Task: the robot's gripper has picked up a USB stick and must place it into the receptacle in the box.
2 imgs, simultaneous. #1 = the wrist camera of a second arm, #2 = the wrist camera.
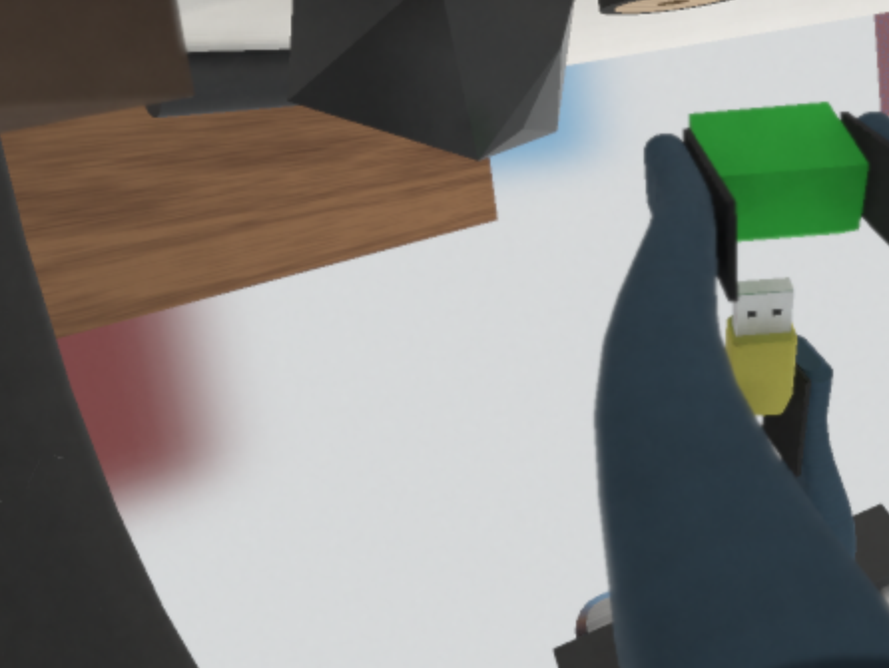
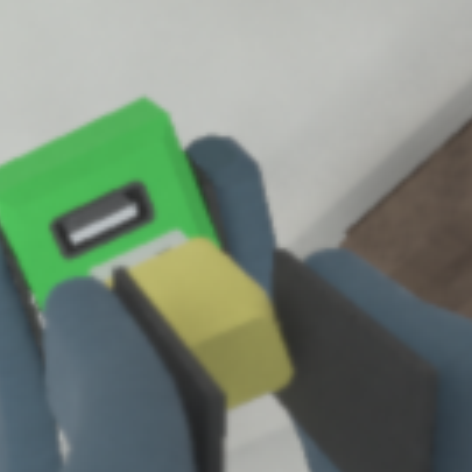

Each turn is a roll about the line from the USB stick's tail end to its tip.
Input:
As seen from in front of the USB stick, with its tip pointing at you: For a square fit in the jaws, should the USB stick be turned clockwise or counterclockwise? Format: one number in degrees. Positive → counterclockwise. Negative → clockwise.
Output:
19.7
